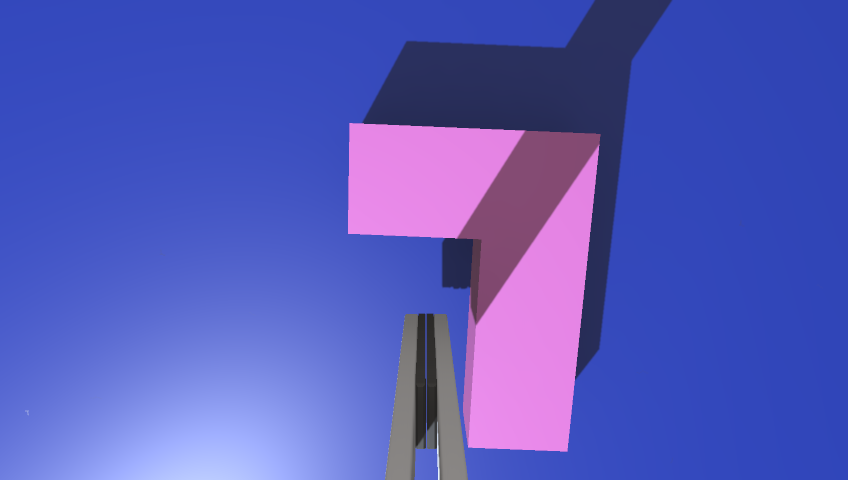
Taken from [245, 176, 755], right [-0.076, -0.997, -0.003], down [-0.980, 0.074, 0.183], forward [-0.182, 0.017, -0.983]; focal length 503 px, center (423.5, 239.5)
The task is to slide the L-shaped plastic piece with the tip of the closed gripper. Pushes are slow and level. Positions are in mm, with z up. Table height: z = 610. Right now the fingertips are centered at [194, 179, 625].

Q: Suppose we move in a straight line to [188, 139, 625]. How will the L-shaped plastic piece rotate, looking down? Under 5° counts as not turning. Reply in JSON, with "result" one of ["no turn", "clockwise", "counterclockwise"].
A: {"result": "counterclockwise"}

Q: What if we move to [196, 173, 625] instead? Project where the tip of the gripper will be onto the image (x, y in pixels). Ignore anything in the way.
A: [447, 329]

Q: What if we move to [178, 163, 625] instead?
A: [489, 388]
